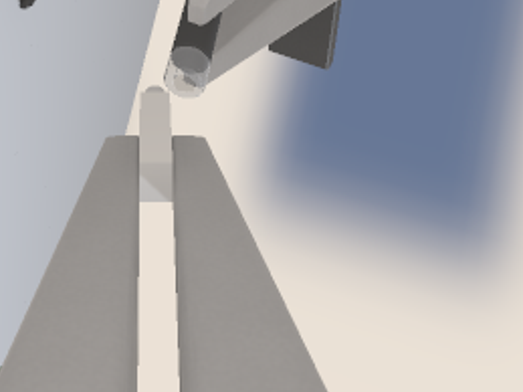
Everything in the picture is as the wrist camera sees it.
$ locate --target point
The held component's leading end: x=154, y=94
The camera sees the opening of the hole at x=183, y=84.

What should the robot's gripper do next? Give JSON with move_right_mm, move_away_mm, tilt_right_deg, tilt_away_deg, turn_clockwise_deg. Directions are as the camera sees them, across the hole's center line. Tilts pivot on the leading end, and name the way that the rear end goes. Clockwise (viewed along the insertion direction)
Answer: {"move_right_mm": 4.8, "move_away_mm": -1.4, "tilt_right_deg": -10, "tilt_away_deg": 16, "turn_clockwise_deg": 0}
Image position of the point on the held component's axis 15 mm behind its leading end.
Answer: x=155, y=142
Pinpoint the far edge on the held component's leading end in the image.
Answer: x=153, y=103
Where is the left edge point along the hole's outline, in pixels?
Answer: x=173, y=80
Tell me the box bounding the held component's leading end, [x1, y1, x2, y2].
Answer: [144, 85, 165, 103]
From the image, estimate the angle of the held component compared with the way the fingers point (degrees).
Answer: 0
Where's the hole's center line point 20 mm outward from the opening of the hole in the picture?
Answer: x=162, y=168
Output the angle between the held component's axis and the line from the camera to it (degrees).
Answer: 33
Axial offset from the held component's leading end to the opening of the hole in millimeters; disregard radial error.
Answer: 3.3 mm
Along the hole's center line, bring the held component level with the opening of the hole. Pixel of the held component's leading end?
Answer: x=158, y=81
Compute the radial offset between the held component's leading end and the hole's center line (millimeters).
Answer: 5.0
